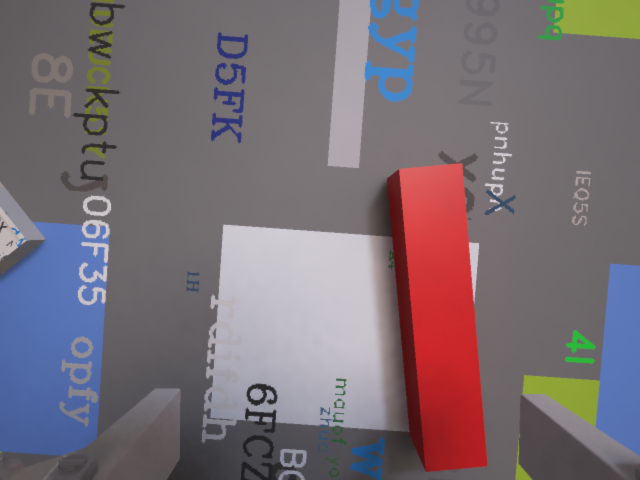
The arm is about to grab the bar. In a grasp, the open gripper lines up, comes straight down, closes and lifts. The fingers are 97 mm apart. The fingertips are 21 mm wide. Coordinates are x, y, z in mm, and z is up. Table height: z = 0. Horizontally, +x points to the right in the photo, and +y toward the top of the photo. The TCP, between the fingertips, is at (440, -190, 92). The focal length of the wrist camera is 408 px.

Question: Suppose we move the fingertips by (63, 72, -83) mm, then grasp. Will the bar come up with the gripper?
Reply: Yes.

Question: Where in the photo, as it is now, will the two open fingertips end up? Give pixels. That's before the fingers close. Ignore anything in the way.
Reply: (368, 195) and (568, 199)

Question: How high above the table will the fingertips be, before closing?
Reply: 9 mm
